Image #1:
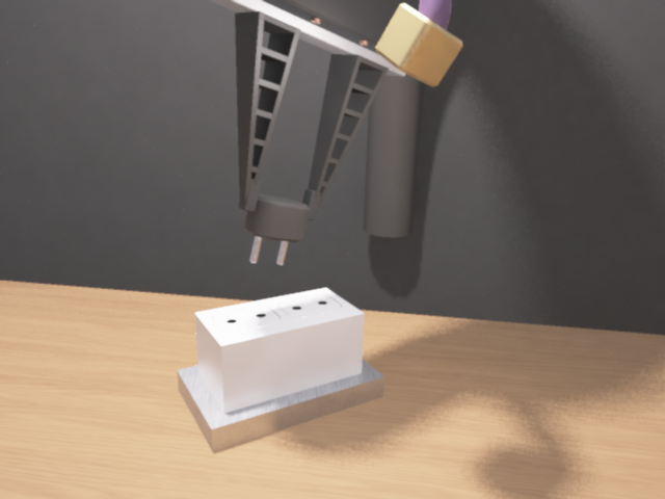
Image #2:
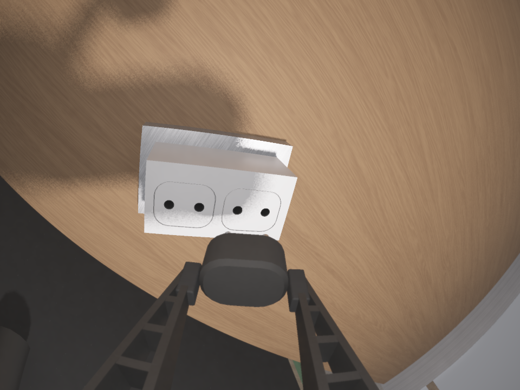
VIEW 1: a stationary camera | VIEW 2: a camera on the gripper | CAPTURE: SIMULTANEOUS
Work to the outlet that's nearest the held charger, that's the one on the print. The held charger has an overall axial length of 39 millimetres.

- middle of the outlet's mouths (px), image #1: (246, 318)
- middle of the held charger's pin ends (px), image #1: (266, 263)
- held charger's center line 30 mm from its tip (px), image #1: (277, 214)
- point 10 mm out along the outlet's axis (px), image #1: (246, 303)
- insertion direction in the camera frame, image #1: [-0.03, 0.95, 0.31]
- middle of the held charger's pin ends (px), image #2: (246, 235)
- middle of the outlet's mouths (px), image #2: (251, 211)
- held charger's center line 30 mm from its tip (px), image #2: (244, 273)
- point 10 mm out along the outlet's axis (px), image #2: (255, 219)
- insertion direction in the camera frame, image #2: [-0.25, -0.43, 0.87]
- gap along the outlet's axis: 35.4 mm
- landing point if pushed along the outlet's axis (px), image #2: (235, 204)
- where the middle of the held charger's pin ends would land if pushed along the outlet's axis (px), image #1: (267, 317)

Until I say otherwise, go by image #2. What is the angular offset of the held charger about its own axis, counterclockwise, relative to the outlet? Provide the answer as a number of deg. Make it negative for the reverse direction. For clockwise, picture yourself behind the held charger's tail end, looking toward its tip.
8

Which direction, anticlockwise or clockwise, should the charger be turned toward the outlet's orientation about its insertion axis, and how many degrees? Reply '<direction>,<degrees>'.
clockwise,8

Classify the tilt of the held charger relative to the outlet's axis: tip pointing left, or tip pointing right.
right

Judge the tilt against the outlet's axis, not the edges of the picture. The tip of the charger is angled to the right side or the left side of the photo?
It is angled to the right side.

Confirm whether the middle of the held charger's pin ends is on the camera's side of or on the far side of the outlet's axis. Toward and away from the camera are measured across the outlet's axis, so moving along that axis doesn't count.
camera's side

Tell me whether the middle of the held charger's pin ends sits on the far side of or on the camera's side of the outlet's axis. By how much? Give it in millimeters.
camera's side, 9.8 mm

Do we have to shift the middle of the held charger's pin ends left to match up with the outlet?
no

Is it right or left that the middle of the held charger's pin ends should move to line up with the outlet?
right

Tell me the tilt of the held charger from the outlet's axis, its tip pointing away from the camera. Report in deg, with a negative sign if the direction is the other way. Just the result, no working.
8

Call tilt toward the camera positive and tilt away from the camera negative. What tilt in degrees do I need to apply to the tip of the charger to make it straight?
+8°
